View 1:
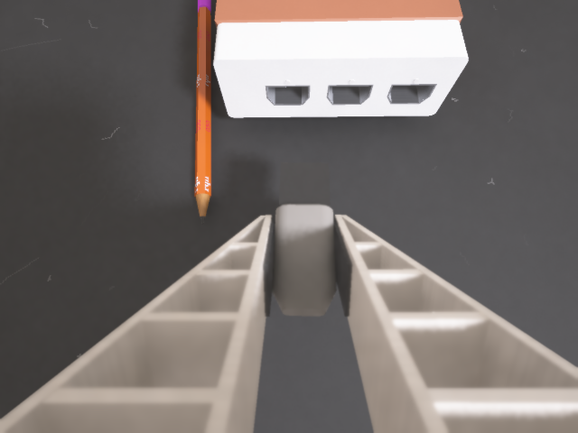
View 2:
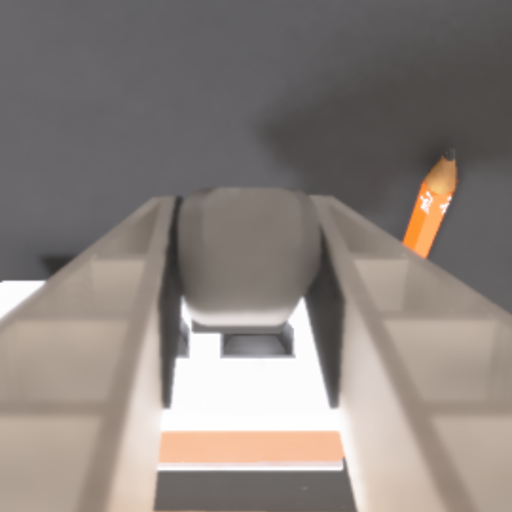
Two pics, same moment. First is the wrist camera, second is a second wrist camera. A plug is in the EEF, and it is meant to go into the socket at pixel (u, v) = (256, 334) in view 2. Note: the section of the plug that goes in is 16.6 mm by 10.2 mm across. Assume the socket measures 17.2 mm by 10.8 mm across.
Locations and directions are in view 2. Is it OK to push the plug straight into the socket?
Not yet. Tilt the plug's tail end 2 degrees to the left and 8 degrees further from the camera, pivoting on its tip. Shift the plug 5.1 mm to the right and 8.8 mm further from the camera. Then guide it straight in.
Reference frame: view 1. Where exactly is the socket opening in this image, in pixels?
[288, 95]
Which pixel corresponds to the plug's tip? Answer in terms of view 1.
[304, 171]
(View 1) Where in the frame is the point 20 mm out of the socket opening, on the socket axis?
[288, 135]
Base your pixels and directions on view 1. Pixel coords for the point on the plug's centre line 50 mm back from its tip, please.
[303, 311]
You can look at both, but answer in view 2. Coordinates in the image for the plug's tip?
[235, 307]
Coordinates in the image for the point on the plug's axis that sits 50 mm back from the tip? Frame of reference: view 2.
[252, 222]
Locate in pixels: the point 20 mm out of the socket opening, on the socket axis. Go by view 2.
[260, 305]
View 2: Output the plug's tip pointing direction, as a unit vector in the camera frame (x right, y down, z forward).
[-0.01, 0.36, 0.93]
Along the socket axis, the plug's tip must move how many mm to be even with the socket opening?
41.1 mm
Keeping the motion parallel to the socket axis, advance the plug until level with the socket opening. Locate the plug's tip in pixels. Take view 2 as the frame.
[233, 366]
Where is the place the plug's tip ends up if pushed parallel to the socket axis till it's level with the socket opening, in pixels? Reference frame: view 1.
[302, 81]
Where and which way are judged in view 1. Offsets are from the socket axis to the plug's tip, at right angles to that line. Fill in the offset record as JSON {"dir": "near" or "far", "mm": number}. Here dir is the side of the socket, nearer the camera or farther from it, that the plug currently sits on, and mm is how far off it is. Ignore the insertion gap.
{"dir": "near", "mm": 8.1}
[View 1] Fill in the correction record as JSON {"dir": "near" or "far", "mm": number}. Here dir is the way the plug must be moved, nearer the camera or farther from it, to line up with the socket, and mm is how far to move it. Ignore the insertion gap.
{"dir": "far", "mm": 8.1}
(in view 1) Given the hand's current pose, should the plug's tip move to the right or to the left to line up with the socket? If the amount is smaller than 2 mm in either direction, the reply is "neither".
Left
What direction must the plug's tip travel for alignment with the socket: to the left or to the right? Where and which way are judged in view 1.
Left
